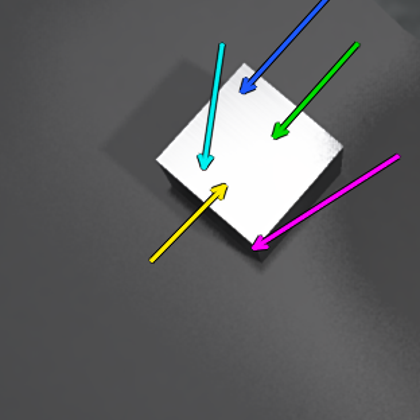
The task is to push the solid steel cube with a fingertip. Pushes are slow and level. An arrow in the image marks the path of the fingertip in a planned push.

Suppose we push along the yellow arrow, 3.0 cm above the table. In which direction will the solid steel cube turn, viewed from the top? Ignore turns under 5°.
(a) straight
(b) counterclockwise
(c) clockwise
a
